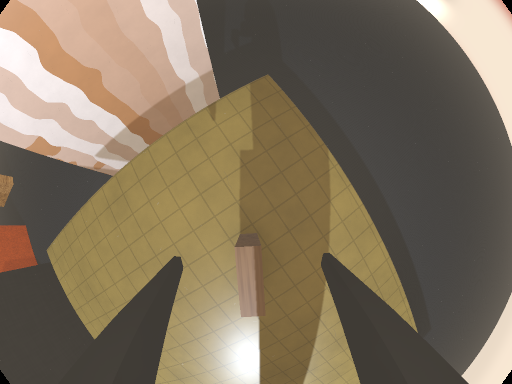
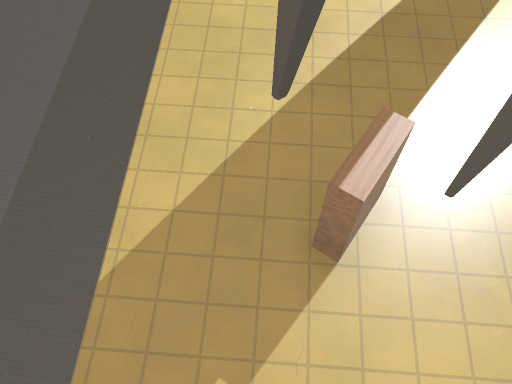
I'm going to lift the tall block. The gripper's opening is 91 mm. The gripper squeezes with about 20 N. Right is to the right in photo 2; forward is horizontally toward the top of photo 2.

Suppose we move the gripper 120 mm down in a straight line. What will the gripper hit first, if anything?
Nothing
